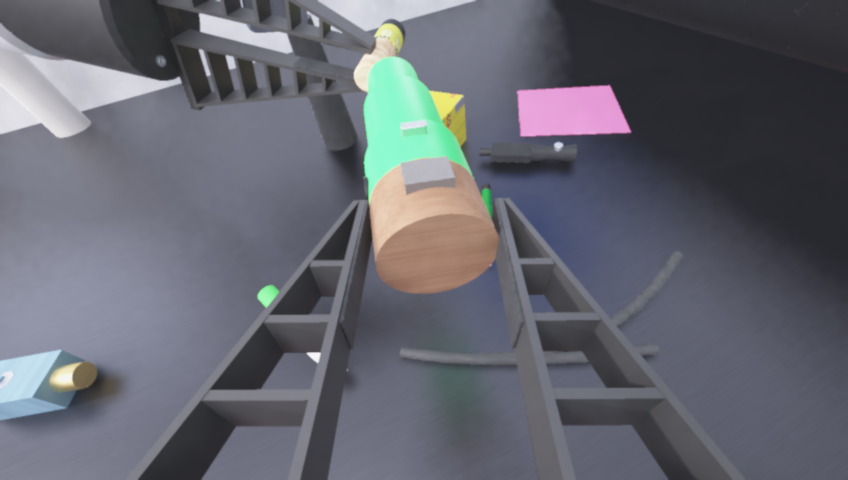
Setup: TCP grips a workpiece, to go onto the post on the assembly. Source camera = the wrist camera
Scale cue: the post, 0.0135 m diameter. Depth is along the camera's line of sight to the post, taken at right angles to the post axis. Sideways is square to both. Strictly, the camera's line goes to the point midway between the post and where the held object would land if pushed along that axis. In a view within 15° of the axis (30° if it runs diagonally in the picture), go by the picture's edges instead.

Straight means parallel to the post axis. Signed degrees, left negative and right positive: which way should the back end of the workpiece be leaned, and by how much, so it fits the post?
-15°
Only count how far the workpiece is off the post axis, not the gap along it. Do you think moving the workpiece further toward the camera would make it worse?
Yes
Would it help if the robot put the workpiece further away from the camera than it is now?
Yes
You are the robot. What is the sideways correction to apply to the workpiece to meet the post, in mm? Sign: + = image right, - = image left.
-10 mm
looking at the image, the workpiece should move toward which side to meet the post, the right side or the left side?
the left side
